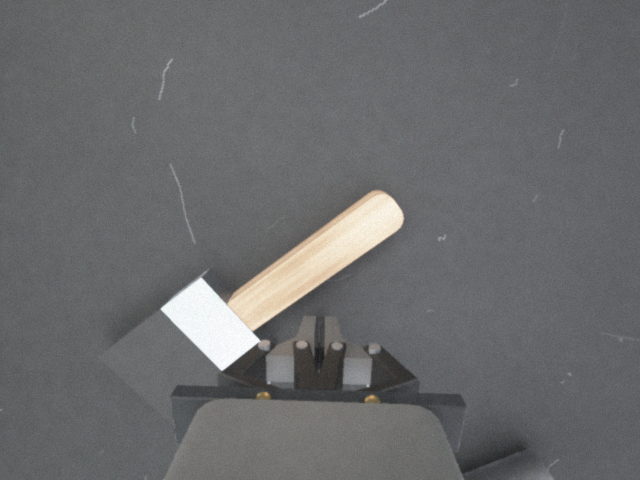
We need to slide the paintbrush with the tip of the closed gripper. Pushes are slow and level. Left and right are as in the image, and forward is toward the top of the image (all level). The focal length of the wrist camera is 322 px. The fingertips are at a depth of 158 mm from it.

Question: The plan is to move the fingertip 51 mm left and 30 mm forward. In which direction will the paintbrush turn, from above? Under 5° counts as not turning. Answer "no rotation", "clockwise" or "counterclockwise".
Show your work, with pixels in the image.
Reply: The push goes from (319, 327) to (211, 269).
In the image, it goes mostly left.
The center of mass is at (231, 319).
The push's line passes above the center of mass.
Pushing left, above the center of mass, turns it counterclockwise.
Answer: counterclockwise

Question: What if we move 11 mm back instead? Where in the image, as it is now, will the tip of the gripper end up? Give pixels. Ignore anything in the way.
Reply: (319, 347)

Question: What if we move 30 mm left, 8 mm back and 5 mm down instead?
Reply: (261, 335)

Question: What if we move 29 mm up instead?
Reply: (318, 366)
